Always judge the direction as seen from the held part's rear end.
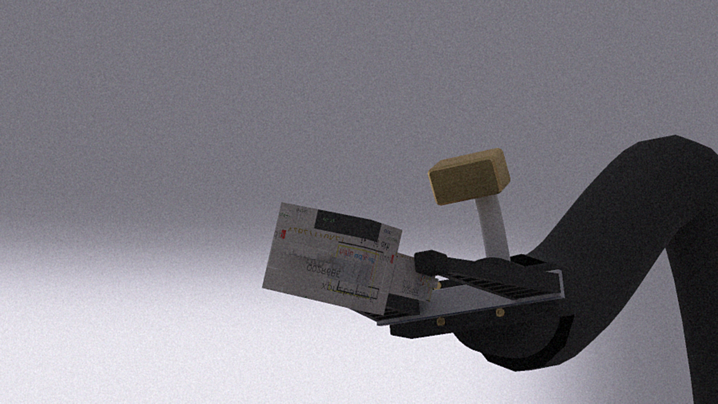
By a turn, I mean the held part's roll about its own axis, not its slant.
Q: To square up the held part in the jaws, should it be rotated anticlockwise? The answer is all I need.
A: no
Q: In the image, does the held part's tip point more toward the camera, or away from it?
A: toward
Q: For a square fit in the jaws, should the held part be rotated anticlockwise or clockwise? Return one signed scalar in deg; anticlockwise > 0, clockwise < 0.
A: -20
